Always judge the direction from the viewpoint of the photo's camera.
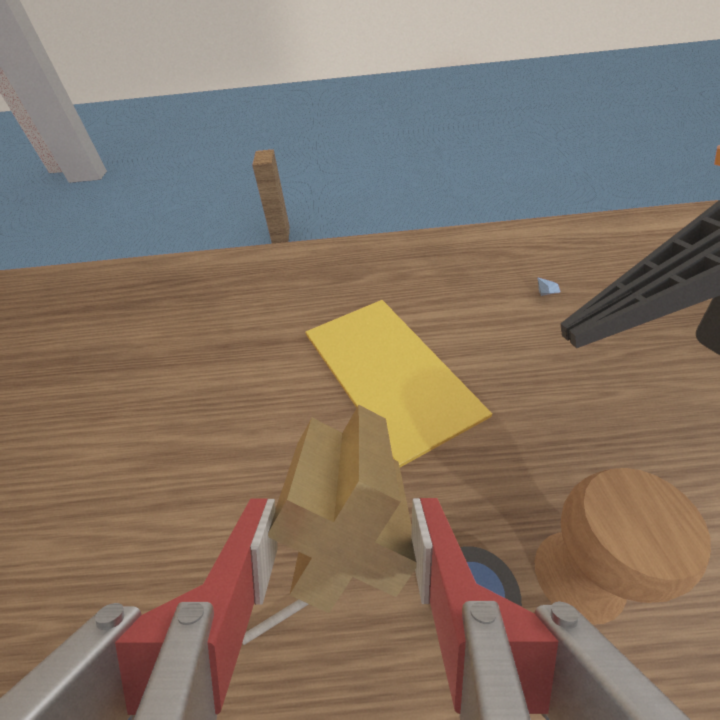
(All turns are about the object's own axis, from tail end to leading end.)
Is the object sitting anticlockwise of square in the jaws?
No

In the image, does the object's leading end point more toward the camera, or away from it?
Away
